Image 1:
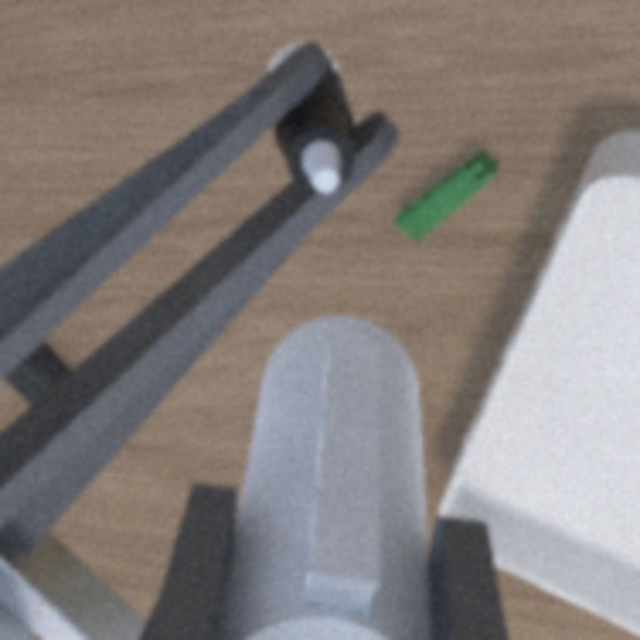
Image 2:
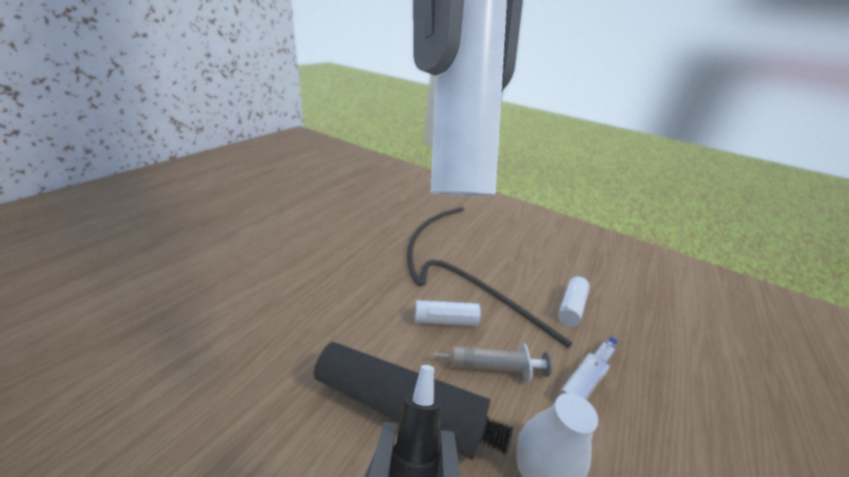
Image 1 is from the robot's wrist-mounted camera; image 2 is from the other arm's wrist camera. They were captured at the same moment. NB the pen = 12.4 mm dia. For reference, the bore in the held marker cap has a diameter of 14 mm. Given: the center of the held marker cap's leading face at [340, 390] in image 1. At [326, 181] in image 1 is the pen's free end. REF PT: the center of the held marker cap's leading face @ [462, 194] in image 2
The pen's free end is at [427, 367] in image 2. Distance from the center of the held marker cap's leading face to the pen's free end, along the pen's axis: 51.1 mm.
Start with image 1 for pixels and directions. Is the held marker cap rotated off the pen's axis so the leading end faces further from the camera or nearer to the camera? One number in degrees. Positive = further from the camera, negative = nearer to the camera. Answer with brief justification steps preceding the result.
Leading end at [340, 390]
30 mm back along its center line: [330, 556]
If it were straight, that would be at [370, 558]
The difference has a component of 9.9 px nearer to the camera
At about 10.31 px/mm, that's 9.9 / 10.31 = 1.0 mm
Its back end leans asin(1.0 / 30) = 2° that way, so its leading end points further from the camera
Answer: 2

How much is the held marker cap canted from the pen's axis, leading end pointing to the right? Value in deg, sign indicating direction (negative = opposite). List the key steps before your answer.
Leading end at [340, 390]
30 mm back along its center line: [330, 556]
If it were straight, that would be at [370, 558]
The difference has a component of 39.0 px to the left
At about 11.08 px/mm, that's 39.0 / 11.08 = 3.5 mm
Its back end leans asin(3.5 / 30) = 7° that way, so its leading end points to the right
Answer: 7

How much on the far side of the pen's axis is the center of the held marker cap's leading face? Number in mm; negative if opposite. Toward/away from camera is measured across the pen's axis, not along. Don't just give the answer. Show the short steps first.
Image 1: leading end at [340, 390], pen at [326, 181]
Image 2: leading end at [462, 194], pen at [427, 367]
Let g be the gap along the axis, d the offset away from image 1's camera, and s the offset to the right in image 1
s ≈ -3.5 mm
In image 1 it looks 22.9 mm out along the axis: 0.35 g + 0.94 d + 0.02 s = 22.9
In image 2 it looks 46.3 mm out along the axis: 0.94 g - 0.16 d + 0.29 s = 46.3
Solving: g = 51.2 mm, d = 5.4 mm
Answer: 5.4
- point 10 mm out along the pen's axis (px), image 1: [331, 204]
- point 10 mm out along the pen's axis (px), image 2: [432, 333]
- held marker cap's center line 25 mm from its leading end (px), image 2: [467, 102]
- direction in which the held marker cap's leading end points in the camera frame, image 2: [-0.04, 1.00, 0.08]
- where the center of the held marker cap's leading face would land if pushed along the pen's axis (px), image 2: [437, 376]
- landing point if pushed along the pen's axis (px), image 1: [310, 220]

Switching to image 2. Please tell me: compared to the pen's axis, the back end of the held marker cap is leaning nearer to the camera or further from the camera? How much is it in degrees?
5 degrees nearer

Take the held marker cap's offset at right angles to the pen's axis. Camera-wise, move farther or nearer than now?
Farther

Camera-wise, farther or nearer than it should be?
Nearer

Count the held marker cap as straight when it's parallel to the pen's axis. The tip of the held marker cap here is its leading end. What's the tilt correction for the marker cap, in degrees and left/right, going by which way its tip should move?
5° left
